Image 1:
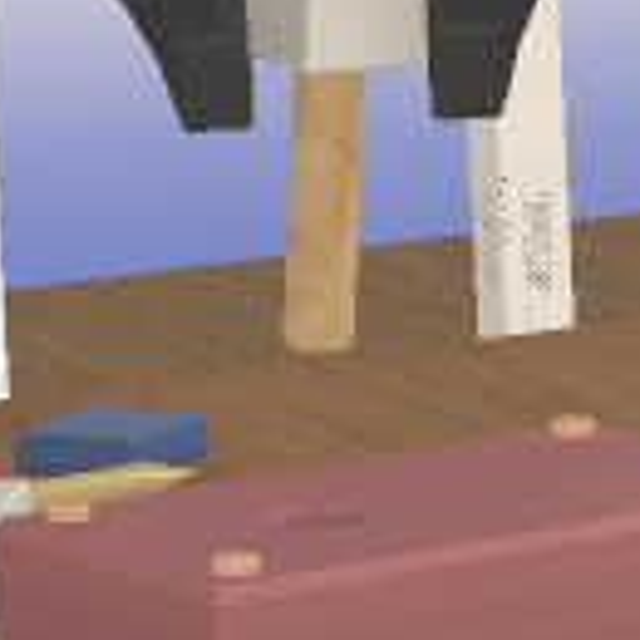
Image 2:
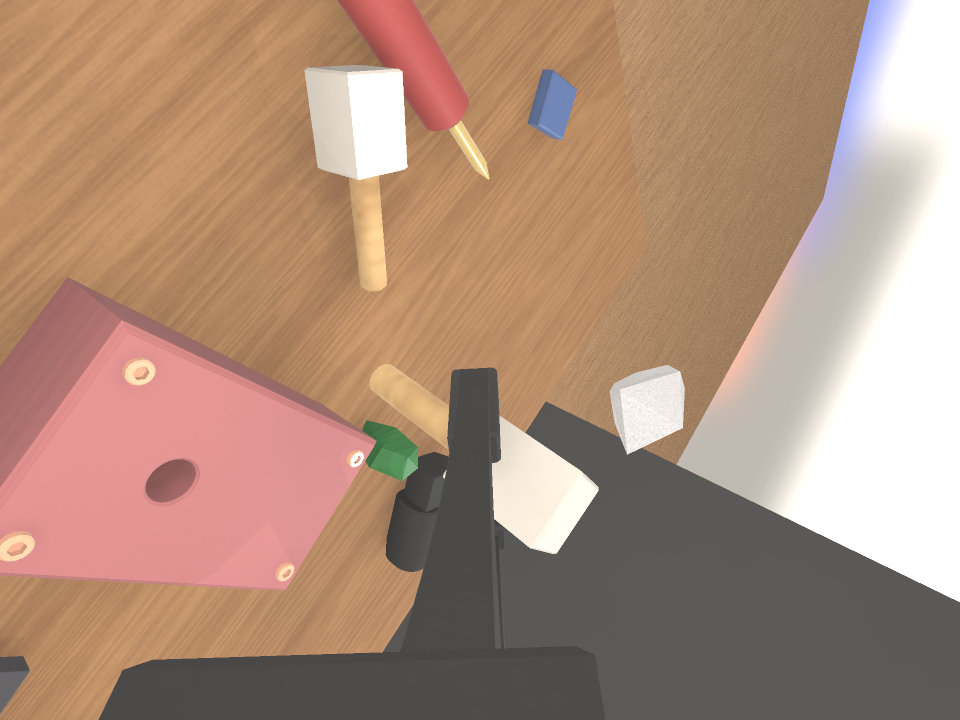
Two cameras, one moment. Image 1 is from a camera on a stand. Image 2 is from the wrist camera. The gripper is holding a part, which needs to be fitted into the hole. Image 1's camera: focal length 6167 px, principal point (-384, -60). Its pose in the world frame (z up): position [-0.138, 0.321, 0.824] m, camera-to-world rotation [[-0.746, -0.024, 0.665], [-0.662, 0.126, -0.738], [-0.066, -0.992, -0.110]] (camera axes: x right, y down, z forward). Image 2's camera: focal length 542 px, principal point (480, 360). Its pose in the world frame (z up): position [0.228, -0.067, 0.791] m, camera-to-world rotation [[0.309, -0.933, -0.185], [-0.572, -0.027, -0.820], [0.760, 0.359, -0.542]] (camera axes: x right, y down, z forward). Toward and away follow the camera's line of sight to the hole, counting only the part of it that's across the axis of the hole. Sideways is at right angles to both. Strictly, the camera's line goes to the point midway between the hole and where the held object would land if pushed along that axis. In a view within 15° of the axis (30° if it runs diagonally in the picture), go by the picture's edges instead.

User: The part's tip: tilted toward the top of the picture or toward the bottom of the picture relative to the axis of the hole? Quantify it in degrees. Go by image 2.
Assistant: up, 4.7 degrees

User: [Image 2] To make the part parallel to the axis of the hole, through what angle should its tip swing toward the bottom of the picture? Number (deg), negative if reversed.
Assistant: 4.7

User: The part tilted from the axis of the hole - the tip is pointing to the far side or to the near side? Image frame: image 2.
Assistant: near side

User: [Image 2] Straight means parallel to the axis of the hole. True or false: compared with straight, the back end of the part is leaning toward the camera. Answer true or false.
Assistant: false

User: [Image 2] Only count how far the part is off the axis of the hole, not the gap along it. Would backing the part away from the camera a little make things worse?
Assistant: Yes

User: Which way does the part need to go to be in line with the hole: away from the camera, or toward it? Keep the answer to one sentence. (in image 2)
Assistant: It needs to go toward the camera.

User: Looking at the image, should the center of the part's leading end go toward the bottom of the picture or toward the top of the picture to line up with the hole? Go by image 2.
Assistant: down

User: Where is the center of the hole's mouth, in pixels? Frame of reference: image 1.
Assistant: (315, 517)

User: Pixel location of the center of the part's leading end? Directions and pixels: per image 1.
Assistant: (317, 351)

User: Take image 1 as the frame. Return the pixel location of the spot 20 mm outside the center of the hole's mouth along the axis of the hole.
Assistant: (302, 293)

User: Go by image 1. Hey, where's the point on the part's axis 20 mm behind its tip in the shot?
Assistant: (326, 143)

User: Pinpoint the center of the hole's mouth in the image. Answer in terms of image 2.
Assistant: (172, 482)

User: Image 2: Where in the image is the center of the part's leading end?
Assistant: (379, 376)

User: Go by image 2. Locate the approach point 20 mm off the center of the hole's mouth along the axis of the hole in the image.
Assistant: (233, 546)

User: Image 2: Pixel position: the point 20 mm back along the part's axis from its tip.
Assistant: (448, 426)

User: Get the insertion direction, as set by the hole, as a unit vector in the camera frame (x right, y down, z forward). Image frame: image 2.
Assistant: [-0.76, -0.36, 0.54]

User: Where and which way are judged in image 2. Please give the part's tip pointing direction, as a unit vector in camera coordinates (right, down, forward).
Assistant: [-0.73, -0.46, 0.51]

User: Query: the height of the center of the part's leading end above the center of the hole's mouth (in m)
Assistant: 0.0074 m

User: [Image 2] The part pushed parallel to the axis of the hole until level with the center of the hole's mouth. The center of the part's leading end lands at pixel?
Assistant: (356, 362)

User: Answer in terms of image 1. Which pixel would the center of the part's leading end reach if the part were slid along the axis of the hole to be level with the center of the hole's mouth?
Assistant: (321, 428)
